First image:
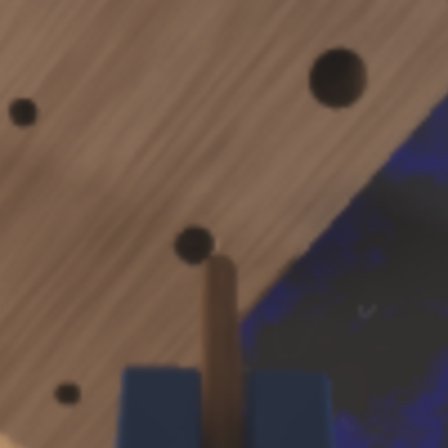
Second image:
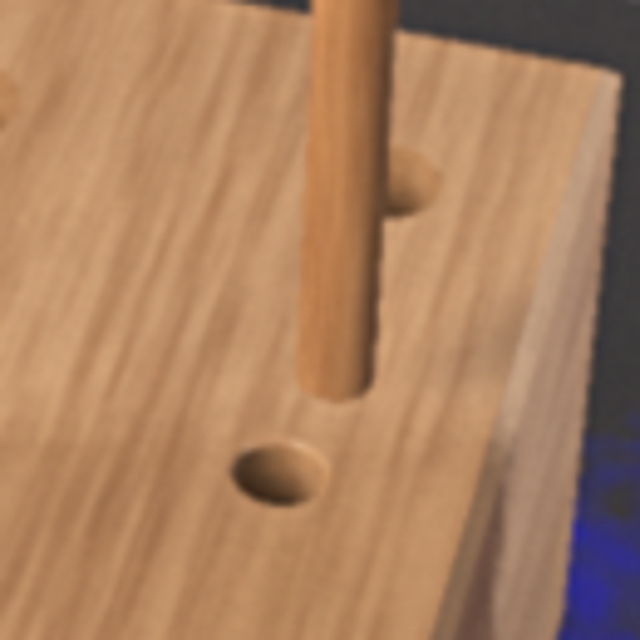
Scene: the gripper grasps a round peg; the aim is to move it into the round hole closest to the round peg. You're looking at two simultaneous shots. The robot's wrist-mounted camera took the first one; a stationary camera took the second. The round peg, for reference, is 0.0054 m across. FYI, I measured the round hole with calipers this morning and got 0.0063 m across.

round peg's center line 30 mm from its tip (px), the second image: (353, 41)
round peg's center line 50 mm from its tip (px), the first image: (221, 444)
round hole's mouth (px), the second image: (279, 472)
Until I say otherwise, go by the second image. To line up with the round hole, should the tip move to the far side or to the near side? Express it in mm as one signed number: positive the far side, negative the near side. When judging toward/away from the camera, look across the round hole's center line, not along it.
-0.8
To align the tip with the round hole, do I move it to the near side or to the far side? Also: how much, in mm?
near side, 0.8 mm
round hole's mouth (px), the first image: (195, 245)
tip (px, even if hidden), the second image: (335, 379)
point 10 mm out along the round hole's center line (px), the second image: (287, 359)
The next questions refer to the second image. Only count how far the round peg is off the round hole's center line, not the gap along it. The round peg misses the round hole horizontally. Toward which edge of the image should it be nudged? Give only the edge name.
left
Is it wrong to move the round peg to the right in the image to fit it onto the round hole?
Yes
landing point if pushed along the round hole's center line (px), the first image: (215, 251)
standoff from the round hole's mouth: 8.0 mm
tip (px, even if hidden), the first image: (218, 269)
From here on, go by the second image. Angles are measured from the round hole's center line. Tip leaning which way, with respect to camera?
Away from the camera.
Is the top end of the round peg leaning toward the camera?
Yes
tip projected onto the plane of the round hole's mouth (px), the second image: (328, 468)
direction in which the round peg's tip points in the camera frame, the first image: [0.02, -0.52, 0.85]
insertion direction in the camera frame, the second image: [-0.02, 0.83, 0.56]
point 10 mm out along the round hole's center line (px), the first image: (197, 268)
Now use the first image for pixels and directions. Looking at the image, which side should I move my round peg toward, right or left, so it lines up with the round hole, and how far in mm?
Left, 3.1 mm
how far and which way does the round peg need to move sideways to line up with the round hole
3.1 mm left
